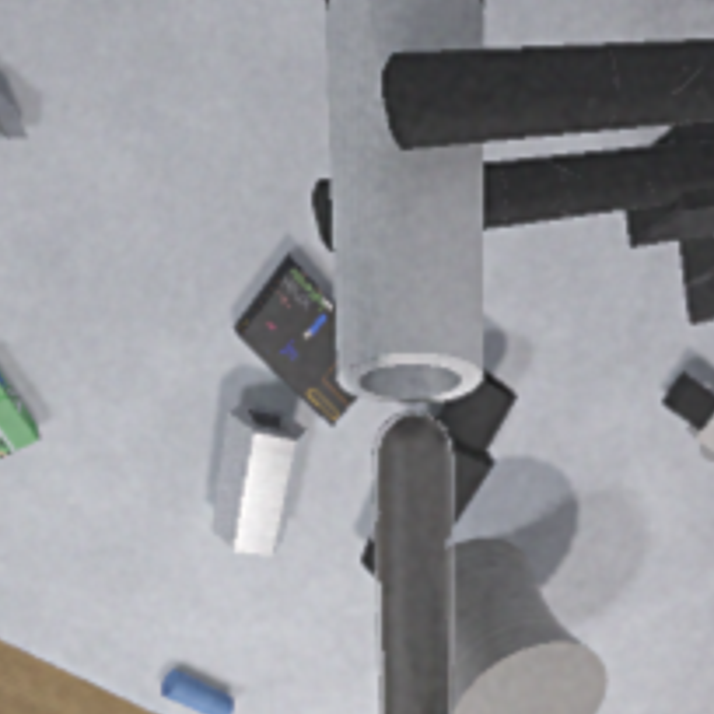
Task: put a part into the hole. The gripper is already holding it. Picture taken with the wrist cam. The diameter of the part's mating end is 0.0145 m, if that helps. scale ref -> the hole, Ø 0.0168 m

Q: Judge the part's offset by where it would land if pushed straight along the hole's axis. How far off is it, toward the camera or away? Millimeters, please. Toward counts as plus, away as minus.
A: -10.8 mm
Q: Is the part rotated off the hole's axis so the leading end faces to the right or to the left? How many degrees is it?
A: 0.0°
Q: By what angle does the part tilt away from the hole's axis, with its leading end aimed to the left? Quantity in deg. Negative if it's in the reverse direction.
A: 0.0
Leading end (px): (411, 412)
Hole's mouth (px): (409, 382)
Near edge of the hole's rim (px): (409, 363)
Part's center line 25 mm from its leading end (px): (413, 561)
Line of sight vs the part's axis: 75.0°
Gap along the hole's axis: 1.5 mm
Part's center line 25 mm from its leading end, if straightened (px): (413, 561)
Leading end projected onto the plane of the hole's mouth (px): (411, 402)
